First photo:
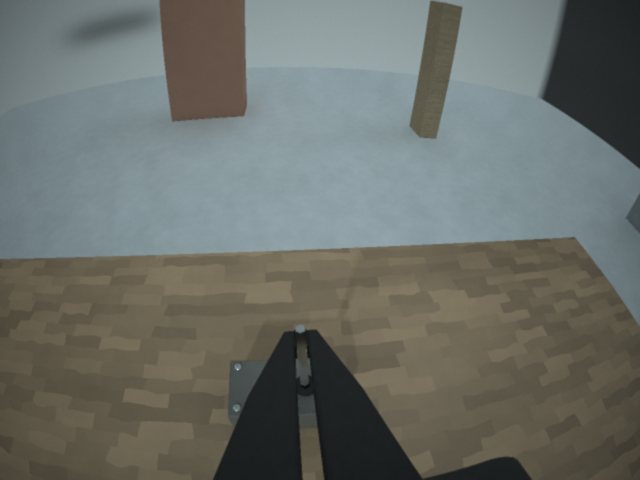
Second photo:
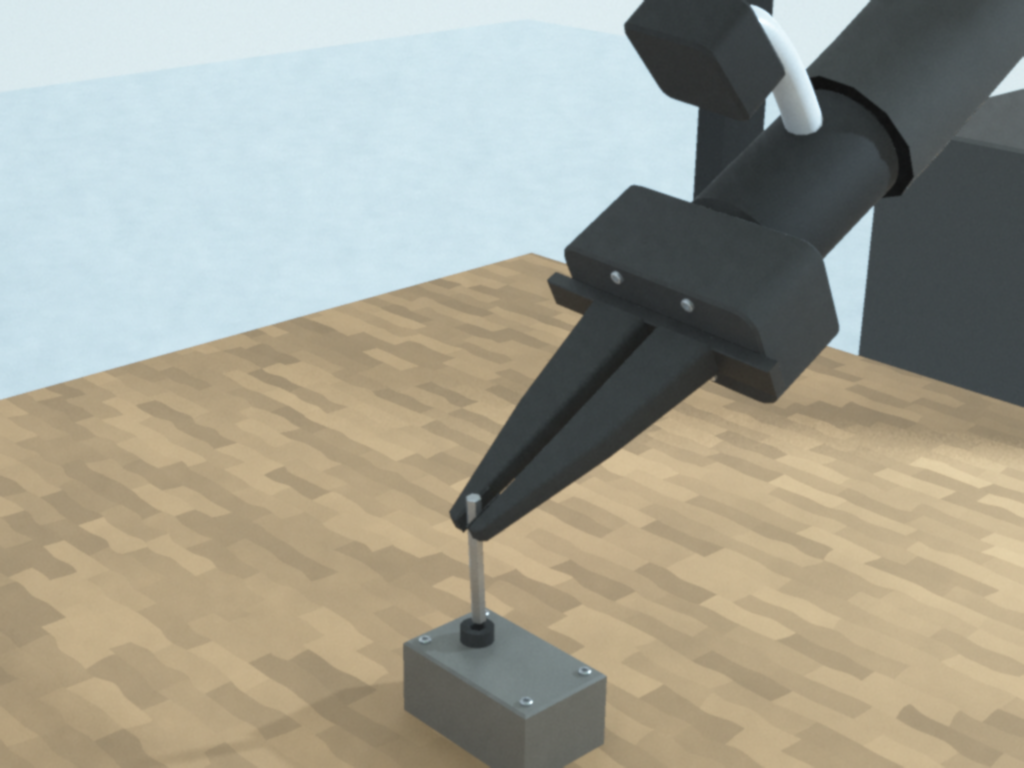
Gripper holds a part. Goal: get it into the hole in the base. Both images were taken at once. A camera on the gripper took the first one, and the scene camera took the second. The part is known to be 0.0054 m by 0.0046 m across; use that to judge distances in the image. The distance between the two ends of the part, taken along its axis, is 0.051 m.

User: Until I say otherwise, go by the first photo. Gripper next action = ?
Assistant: Swing the part's top 3° to the right and 5° toward the viewer, pivoting on its tip. Move the part 0.6 mm to the right. Then guide it straight in.
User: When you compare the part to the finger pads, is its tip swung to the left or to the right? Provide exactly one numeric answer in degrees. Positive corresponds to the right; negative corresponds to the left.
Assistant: 0
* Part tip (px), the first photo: [304, 382]
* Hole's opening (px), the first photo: [305, 383]
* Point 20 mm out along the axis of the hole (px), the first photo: [306, 369]
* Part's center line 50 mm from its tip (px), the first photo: [300, 329]
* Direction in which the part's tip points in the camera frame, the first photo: [0.00, 0.81, 0.59]
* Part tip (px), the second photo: [478, 619]
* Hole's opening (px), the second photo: [477, 625]
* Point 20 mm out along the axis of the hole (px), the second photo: [477, 576]
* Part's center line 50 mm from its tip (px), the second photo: [473, 499]
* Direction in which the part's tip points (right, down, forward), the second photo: [0.03, 0.88, 0.47]
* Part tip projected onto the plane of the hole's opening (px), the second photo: [478, 626]
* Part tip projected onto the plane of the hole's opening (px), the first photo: [304, 384]
